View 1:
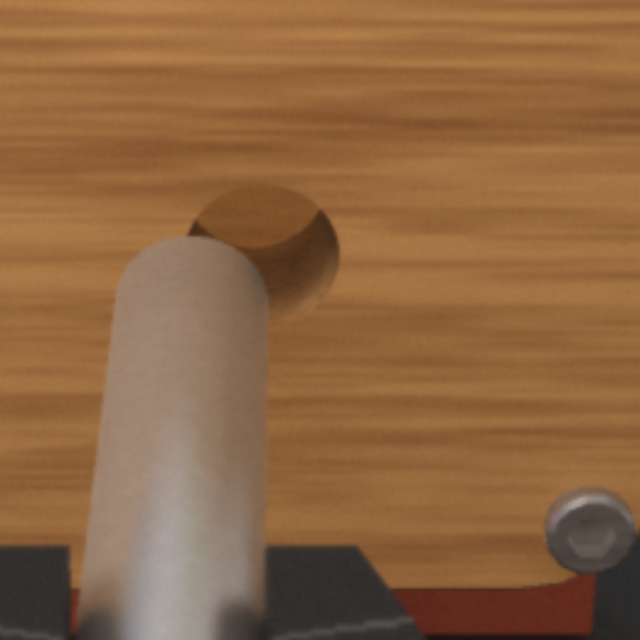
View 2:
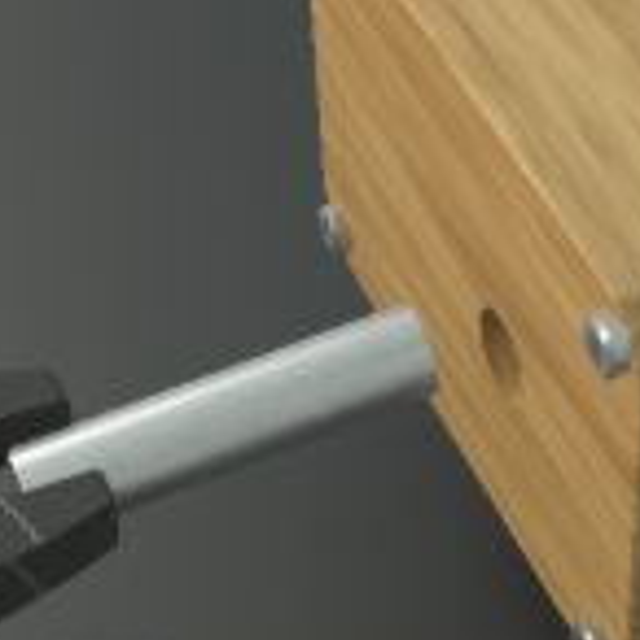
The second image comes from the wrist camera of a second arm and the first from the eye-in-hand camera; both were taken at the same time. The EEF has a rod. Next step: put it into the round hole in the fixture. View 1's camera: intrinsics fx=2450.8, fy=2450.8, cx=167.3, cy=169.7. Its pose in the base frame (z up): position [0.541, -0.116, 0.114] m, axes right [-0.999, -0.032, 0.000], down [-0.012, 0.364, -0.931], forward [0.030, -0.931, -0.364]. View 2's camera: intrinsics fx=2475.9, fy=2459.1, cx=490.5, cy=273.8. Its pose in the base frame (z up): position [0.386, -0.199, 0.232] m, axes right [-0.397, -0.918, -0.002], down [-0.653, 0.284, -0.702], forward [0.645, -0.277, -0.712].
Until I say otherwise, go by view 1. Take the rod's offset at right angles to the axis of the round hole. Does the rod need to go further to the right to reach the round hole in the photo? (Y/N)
Y

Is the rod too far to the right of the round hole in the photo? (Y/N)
N
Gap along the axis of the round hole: 6.7 mm
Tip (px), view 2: (421, 348)
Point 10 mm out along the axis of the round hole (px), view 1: (267, 320)
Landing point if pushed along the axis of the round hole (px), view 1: (190, 261)

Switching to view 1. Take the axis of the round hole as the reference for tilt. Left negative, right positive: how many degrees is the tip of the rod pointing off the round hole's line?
3°
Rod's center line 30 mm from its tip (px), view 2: (138, 453)
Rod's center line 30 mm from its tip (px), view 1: (173, 583)
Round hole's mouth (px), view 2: (501, 356)
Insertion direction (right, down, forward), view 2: [0.90, -0.31, 0.30]
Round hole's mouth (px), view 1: (261, 257)
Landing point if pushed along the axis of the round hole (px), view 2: (481, 327)

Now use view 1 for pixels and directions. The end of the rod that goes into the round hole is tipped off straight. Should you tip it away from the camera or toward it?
away
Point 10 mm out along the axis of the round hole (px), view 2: (410, 387)
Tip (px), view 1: (191, 303)
